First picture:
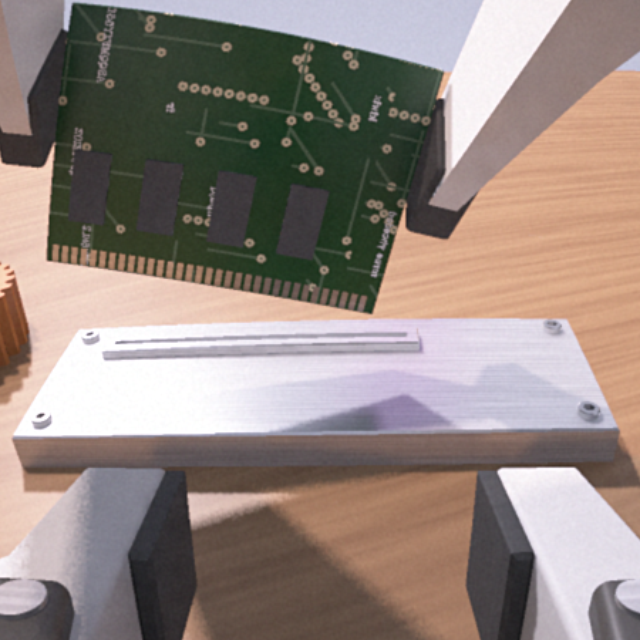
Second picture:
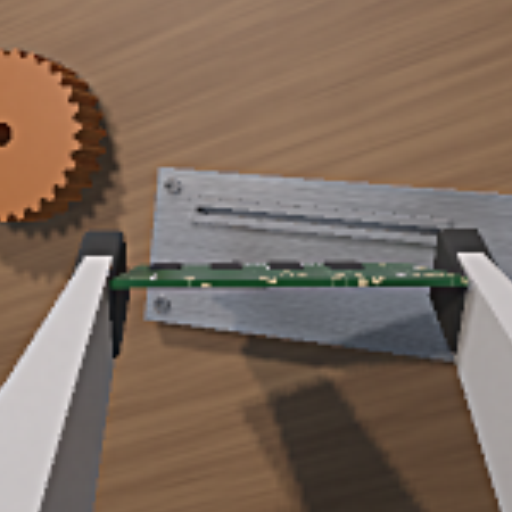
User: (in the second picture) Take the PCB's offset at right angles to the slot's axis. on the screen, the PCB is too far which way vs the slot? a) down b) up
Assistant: a

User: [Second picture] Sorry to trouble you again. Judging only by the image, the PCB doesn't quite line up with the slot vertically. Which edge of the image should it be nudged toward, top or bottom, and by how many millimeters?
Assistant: Top, 11.7 mm

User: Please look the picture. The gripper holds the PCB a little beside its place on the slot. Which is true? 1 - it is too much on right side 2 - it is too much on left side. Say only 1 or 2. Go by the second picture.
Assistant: 2

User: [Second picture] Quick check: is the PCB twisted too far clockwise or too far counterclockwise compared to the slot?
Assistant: counterclockwise

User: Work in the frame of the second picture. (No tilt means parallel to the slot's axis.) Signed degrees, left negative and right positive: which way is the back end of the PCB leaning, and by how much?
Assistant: +16°

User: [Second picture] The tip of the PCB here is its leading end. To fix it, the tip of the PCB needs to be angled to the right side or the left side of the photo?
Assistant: It needs to be angled to the right side.
